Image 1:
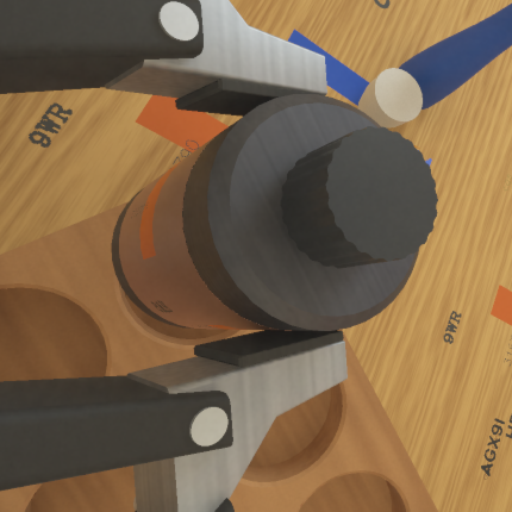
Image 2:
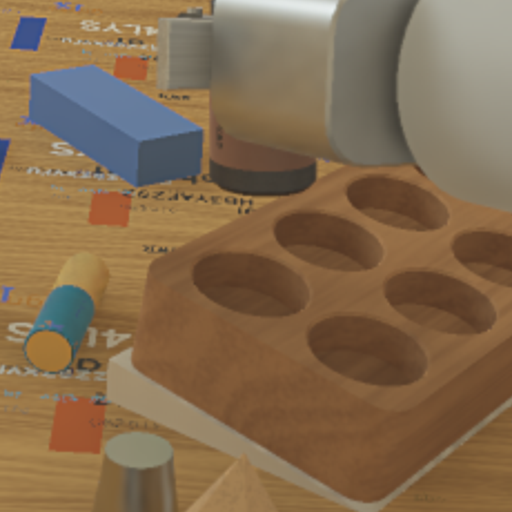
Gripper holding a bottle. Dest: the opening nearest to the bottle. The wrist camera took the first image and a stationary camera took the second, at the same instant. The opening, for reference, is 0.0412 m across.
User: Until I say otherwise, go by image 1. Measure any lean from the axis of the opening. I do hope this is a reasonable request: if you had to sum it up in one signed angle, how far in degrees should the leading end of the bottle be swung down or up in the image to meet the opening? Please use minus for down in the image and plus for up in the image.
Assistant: +4.7°
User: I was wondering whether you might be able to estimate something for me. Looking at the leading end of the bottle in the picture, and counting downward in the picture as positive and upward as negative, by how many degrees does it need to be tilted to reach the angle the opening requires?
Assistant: -4.7°
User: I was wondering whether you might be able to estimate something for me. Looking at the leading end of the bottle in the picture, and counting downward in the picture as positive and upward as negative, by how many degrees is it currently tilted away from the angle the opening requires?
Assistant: +4.7°
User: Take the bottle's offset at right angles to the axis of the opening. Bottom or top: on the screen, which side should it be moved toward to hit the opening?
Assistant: bottom
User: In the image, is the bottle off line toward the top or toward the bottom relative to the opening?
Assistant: Toward the top
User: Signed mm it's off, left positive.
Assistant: 2.6 mm
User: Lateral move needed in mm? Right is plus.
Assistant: 2.6 mm
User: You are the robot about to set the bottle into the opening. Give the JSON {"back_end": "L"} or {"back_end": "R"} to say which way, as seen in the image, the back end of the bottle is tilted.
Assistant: {"back_end": "R"}
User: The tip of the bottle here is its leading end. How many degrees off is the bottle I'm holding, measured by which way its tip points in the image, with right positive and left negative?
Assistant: -14.6°
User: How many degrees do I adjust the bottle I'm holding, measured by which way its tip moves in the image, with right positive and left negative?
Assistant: 14.6°
